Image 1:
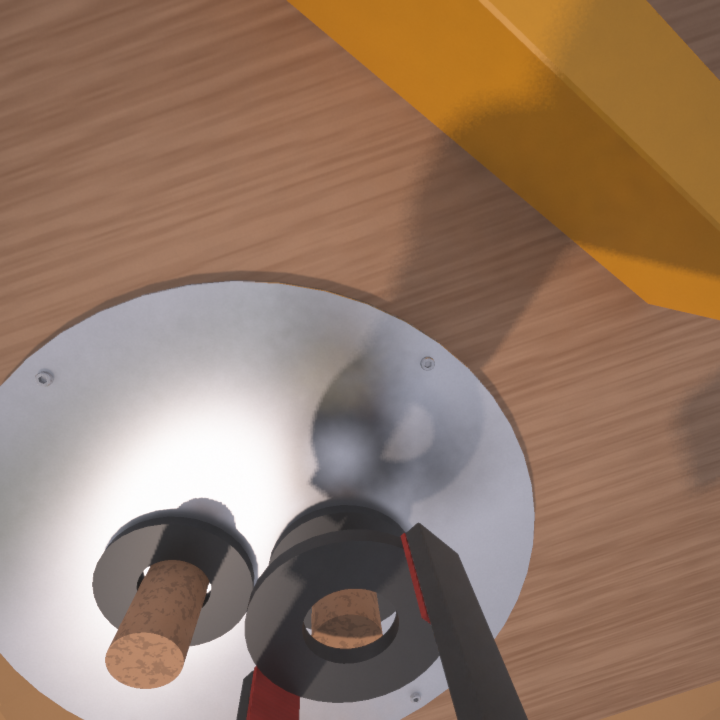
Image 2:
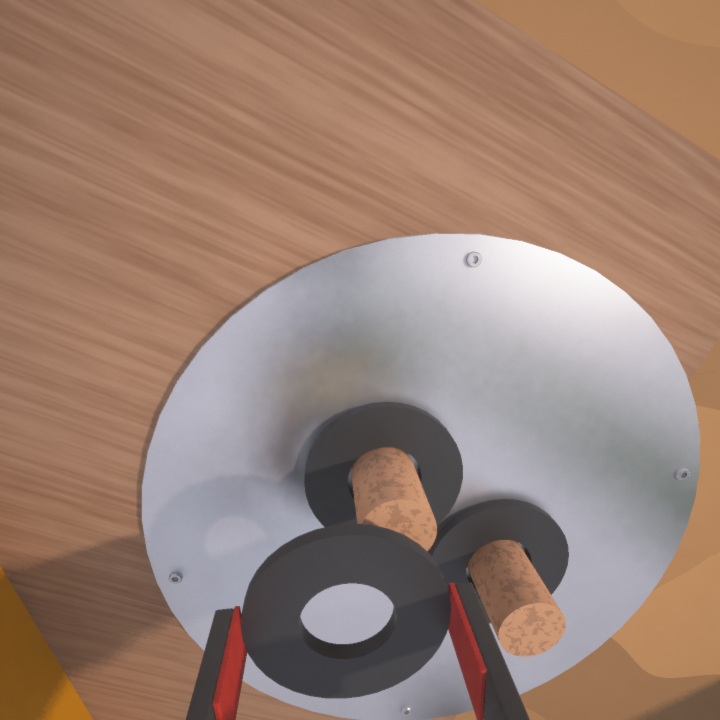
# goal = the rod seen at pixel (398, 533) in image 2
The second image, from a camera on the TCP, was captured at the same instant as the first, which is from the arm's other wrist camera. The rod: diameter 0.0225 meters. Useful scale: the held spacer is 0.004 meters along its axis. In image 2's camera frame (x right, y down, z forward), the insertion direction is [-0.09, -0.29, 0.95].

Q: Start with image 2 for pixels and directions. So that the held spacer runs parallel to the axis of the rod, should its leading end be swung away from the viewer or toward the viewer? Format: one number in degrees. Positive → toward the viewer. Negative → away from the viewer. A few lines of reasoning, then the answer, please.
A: Leading end at [347, 608]
10 mm back along its center line: [349, 642]
If it were straight, that would be at [349, 642]
The difference has a component of 0.0 px away from the viewer
At about 3.01 px/mm, that's 0.0 / 3.01 = 0.0 mm
Its tail end leans asin(0.0 / 10) = 0° that way
Answer: 0
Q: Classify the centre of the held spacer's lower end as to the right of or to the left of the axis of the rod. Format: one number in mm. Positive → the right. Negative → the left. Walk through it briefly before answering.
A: Leading end at [347, 608], rod at [398, 533]
Gap along the axis ≈ 9.2 mm
Pushed straight on, it lands at [345, 581]
Its miss has a component of 59.7 px to the left
Scale that way ≈ 3.45 px/mm
Offset = 59.7 / 3.45 = 17.3 mm
Answer: -17.3
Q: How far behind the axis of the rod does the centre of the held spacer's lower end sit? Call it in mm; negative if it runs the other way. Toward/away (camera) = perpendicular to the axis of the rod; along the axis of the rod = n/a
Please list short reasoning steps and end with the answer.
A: Image 2: leading end at [347, 608], rod at [398, 533]
Image 1: leading end at [350, 613], rod at [347, 642]
Let g be the gap along the axis, d the offset away from image 2's camera, and s the offset to the right in image 2
s ≈ -17.3 mm
In image 2 it looks 15.0 mm out along the axis: 0.65 g + 0.76 d + 0.08 s = 15.0
In image 1 it looks -6.7 mm out along the axis: 0.78 g - 0.42 d + 0.47 s = -6.7
Solving: g = 9.2 mm, d = 13.7 mm
Answer: 13.7
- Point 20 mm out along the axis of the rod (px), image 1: [351, 712]
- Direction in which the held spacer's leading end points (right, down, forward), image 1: [-0.09, -0.29, 0.95]
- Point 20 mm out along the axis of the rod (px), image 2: [412, 590]
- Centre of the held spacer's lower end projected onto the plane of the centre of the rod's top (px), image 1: [348, 586]
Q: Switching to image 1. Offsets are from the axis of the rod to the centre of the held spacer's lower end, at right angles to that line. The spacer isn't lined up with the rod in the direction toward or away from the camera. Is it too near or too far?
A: Too near
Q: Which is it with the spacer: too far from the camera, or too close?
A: Too close to the camera, 22.0 mm.
